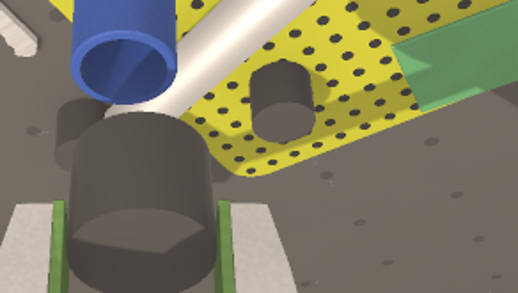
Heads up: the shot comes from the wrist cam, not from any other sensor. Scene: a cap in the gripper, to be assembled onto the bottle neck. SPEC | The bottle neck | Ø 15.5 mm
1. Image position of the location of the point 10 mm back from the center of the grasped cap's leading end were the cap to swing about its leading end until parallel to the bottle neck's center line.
(140, 219)

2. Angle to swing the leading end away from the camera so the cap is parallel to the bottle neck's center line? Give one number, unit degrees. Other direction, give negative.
-6.6

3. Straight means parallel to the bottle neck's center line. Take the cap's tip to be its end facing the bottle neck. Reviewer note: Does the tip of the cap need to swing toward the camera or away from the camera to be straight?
The tip needs to swing 6.6° toward the camera.

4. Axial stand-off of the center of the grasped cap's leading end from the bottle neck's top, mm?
10.9 mm

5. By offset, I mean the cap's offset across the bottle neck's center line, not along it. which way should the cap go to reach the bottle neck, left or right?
left

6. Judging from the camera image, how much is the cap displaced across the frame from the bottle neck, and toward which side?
2.5 mm toward the right

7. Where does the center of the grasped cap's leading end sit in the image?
(140, 161)

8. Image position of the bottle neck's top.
(123, 71)

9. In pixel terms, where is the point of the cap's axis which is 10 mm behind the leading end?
(141, 214)

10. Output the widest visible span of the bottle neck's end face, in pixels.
107

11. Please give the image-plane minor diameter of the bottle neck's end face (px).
74

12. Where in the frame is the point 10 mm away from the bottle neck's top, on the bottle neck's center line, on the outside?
(123, 125)

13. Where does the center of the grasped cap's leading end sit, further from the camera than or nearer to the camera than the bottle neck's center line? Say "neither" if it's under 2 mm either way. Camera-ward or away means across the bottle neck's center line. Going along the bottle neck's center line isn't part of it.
further

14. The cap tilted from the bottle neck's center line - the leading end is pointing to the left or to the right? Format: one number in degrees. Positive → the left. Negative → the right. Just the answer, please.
0.5

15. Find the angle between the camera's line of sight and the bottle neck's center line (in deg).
47.6

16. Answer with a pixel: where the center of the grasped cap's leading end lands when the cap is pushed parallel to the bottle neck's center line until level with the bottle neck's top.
(140, 102)

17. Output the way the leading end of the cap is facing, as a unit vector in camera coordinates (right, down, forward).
[-0.01, -0.82, 0.57]
